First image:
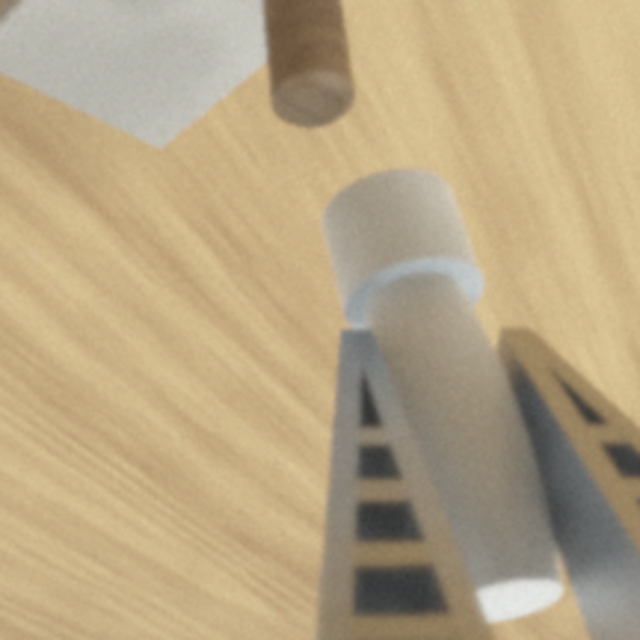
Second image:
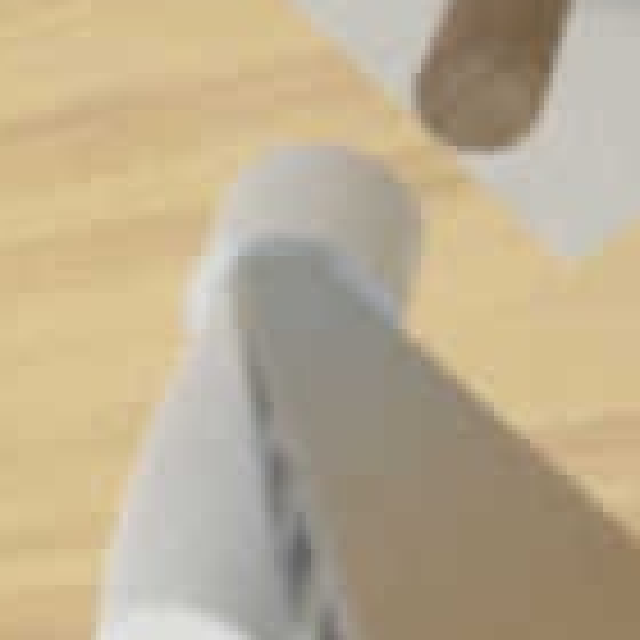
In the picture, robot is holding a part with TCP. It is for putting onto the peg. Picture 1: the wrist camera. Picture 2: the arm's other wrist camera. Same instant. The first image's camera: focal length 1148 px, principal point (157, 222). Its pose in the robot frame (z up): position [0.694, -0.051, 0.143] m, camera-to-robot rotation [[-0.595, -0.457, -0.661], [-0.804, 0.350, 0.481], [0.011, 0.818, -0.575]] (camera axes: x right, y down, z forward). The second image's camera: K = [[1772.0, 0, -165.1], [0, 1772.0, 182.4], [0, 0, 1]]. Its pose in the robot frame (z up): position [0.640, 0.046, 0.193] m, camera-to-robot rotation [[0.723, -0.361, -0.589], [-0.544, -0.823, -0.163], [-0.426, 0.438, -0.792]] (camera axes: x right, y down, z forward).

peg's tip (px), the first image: (314, 108)
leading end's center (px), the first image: (386, 210)
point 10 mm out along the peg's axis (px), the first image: (321, 171)
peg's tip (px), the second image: (475, 104)
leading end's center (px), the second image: (322, 226)
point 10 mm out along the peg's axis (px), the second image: (457, 154)
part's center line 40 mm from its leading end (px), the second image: (220, 555)
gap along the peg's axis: 8.8 mm
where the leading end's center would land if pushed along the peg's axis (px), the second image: (343, 180)
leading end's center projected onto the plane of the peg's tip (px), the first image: (377, 156)
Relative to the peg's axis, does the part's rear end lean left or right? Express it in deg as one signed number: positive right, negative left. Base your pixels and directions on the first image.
+6
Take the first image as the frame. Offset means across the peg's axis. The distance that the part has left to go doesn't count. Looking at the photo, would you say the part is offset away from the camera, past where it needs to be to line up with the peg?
Yes
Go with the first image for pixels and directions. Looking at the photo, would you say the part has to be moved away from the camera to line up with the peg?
No
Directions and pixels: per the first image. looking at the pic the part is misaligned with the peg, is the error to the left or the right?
to the right
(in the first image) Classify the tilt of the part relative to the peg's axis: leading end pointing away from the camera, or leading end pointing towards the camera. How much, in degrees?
away, 1°
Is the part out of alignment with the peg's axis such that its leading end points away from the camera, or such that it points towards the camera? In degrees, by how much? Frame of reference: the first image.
away, 1°
